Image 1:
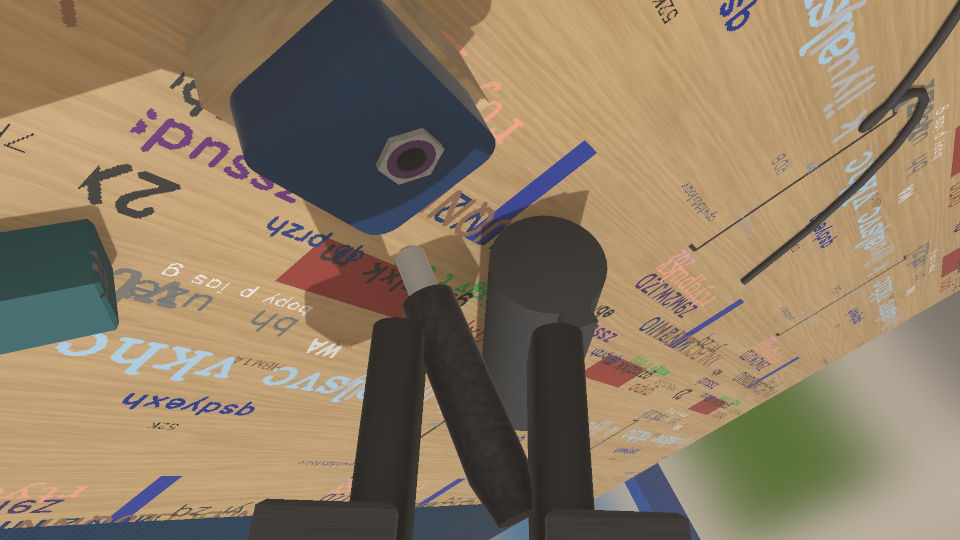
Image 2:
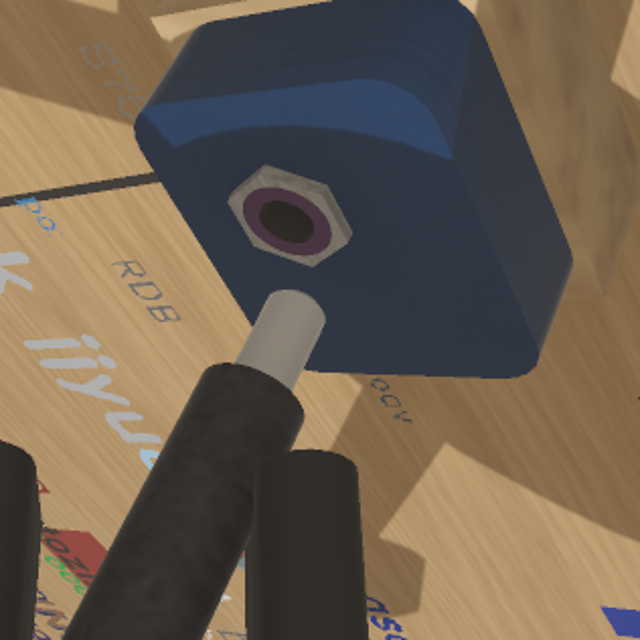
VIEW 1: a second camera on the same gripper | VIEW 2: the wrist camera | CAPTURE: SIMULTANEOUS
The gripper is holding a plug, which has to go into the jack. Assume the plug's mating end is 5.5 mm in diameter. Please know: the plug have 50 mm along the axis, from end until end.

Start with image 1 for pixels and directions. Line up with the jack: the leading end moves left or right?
right

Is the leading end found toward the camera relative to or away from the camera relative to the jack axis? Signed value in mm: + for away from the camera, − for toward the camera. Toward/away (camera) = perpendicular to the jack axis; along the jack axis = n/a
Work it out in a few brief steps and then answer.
Image 1: leading end at [407, 252], jack at [411, 159]
Image 2: leading end at [299, 304], jack at [286, 222]
Let g be the gap along the axis, d the offset away from image 1's camera, and s the offset to the right in image 1
s ≈ -7.5 mm
In image 1 it looks 14.7 mm out along the axis: 0.75 g + 0.66 d + 0.03 s = 14.7
In image 2 it looks 5.9 mm out along the axis: 0.79 g - 0.56 d + 0.24 s = 5.9
Solving: g = 14.3 mm, d = 6.4 mm
So: 6.4
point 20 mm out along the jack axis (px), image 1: [449, 240]
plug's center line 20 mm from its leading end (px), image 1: [445, 344]
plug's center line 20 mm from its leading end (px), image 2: [209, 484]
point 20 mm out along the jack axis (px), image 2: [205, 374]
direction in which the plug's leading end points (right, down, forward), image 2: [0.43, -0.74, 0.52]
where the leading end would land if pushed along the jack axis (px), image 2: [355, 193]
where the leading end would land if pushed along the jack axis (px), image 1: [384, 195]

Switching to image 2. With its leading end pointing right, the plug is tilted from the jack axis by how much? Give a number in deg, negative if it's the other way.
0

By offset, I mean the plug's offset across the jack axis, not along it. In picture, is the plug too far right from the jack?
Yes

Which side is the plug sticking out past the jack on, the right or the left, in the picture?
right
